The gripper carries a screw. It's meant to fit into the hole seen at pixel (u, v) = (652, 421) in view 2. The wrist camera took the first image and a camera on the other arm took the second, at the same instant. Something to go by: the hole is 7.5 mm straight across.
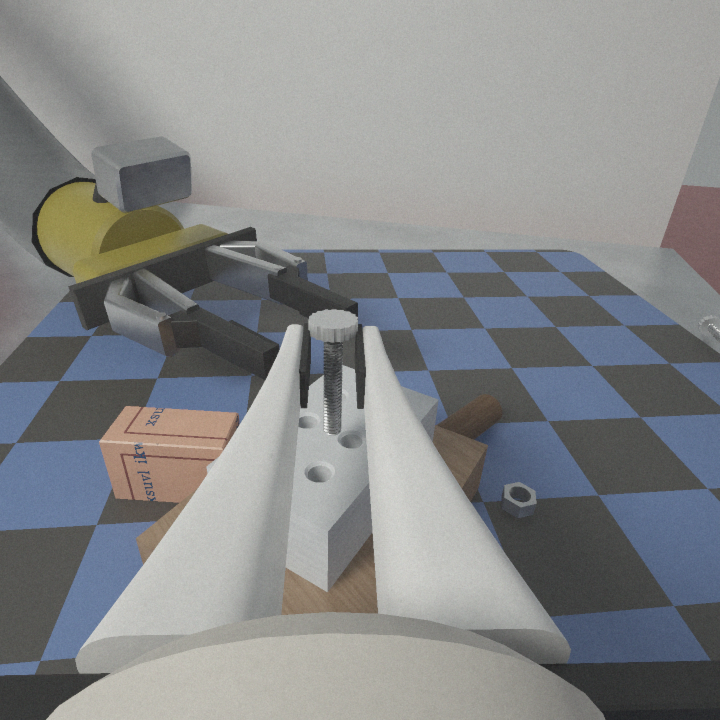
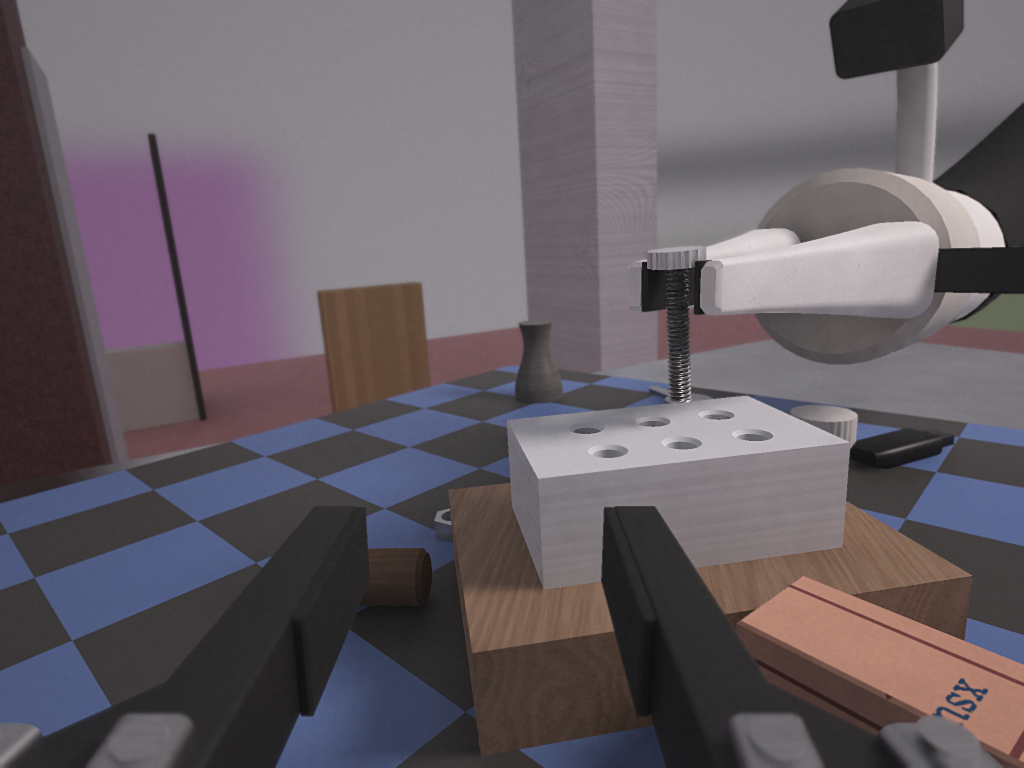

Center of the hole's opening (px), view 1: (351, 439)
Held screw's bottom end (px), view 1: (332, 430)
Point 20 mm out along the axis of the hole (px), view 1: (353, 390)
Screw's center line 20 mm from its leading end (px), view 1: (332, 377)
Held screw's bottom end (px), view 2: (680, 400)
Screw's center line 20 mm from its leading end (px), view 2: (678, 326)
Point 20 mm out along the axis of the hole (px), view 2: (652, 349)
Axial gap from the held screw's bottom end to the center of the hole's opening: 0.62 cm
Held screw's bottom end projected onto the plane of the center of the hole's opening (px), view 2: (679, 422)
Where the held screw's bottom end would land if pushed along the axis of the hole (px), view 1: (332, 445)
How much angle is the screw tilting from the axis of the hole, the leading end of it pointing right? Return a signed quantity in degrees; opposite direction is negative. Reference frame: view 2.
2
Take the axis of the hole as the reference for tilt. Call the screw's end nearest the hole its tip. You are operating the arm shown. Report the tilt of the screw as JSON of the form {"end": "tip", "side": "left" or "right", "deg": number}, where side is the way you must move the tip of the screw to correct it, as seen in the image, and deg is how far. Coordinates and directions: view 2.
{"end": "tip", "side": "left", "deg": 2}
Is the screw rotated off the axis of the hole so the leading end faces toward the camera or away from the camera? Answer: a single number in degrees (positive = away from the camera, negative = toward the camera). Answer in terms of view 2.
3
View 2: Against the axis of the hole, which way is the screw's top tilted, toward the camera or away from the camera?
Toward
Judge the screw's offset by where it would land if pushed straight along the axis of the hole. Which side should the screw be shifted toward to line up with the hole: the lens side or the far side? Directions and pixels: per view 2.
the far side
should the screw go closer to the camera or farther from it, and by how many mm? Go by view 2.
farther from the camera, 1.0 mm
